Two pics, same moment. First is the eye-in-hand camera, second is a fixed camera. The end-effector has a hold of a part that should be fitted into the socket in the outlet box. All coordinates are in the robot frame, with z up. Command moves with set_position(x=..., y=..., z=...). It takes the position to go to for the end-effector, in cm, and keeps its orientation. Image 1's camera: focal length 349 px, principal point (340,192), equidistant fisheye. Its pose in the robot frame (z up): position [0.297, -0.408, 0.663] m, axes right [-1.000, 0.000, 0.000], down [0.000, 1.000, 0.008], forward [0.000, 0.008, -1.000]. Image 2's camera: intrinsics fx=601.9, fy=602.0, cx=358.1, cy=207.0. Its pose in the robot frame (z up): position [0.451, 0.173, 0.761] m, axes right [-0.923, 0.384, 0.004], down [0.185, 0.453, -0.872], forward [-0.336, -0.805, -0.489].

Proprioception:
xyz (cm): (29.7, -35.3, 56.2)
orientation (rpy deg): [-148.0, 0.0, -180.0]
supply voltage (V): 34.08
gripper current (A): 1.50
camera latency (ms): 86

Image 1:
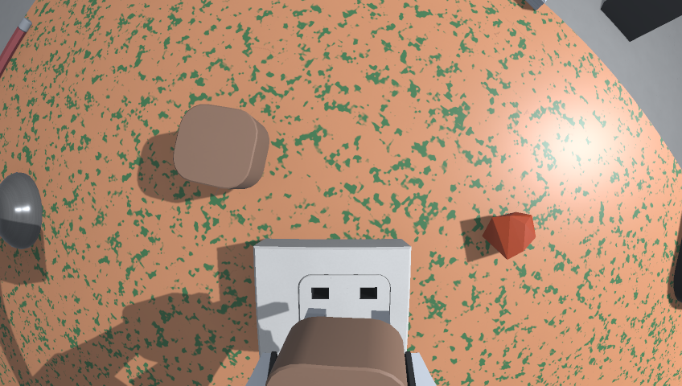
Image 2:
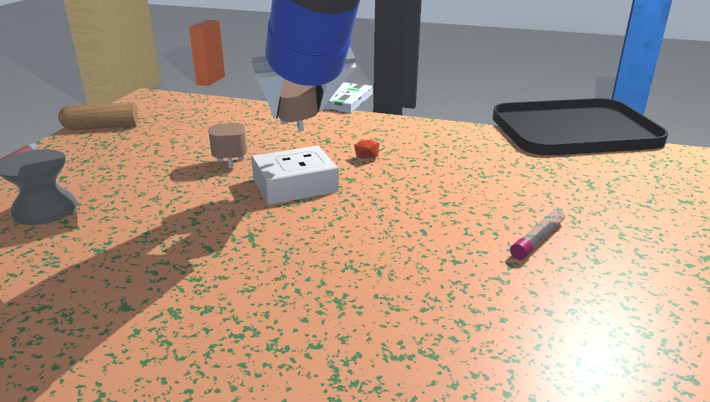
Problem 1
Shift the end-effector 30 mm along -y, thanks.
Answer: set_position(x=29.7, y=-38.3, z=56.2)

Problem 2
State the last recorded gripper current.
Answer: 1.50 A

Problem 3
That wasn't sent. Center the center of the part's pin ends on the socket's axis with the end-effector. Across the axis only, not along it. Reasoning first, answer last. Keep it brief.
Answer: Now at (29.7, -35.3, 56.2)
Move by (0.1, 0.4, 0.0)
x: 29.7 + 0.1 = 29.8
y: -35.3 + 0.4 = -34.9
z: 56.2 + 0.0 = 56.2
Answer: set_position(x=29.8, y=-34.9, z=56.2)
